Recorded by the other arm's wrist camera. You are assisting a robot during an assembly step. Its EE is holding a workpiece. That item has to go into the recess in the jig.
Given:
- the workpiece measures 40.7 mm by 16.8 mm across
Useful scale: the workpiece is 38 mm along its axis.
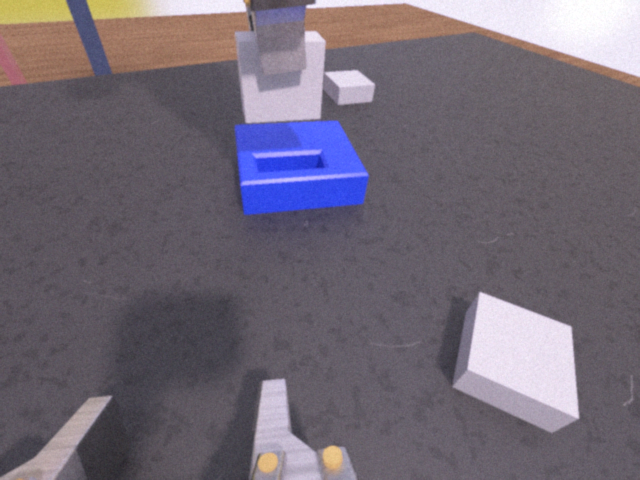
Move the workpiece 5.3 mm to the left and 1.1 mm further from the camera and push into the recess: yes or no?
No. That move goes the wrong way. Twist the workpiece 3° clockwise, as seen from its upper end. Shift the workpiece 5.3 mm to the right and 1.1 mm further from the camera. Then guide it straight in.

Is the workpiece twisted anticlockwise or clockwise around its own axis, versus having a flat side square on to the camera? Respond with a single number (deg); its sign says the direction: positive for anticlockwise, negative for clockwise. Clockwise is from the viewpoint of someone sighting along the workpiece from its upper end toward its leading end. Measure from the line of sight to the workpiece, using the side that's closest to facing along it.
10

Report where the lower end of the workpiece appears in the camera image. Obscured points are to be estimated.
[281, 114]

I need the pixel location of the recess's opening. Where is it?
[290, 160]

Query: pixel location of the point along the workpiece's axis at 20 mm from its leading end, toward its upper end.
[280, 76]

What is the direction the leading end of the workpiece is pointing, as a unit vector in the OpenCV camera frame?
[-0.07, 0.71, 0.71]

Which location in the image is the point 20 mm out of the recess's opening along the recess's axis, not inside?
[290, 130]

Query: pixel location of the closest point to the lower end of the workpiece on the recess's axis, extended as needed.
[290, 113]

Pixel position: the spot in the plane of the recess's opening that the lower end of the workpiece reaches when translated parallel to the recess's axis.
[282, 161]

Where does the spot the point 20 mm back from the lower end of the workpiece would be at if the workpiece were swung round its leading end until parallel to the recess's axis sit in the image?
[280, 76]
